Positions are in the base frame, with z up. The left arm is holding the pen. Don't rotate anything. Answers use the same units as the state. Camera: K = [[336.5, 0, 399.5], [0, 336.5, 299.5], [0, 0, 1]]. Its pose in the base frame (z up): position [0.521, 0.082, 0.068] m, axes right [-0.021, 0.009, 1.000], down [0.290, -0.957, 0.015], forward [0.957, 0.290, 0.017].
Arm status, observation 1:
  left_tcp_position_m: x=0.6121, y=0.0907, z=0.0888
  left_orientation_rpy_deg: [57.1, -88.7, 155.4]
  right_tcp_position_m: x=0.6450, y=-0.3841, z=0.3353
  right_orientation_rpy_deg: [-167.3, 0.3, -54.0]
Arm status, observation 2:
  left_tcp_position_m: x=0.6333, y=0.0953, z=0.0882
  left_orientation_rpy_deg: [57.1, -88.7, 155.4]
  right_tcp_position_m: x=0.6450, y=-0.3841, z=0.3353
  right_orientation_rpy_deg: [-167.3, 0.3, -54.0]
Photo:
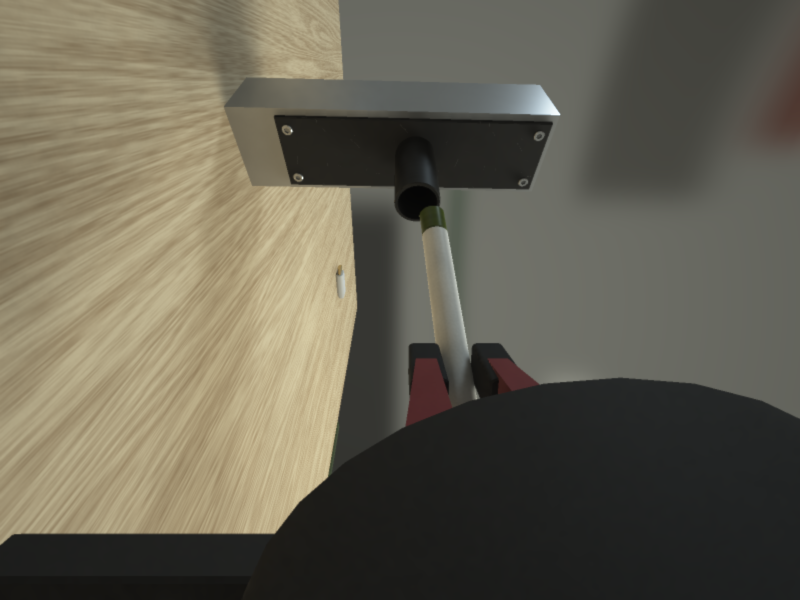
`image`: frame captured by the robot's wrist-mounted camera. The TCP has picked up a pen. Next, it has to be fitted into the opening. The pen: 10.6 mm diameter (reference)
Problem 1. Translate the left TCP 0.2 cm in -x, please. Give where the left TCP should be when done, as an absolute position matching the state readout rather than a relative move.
x=0.6313, y=0.0953, z=0.0882

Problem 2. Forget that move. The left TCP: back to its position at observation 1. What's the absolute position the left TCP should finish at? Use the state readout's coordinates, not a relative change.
x=0.6121, y=0.0907, z=0.0888

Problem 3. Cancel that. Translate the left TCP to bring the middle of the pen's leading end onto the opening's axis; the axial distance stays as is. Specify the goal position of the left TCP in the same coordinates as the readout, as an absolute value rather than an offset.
x=0.6336, y=0.0952, z=0.0823
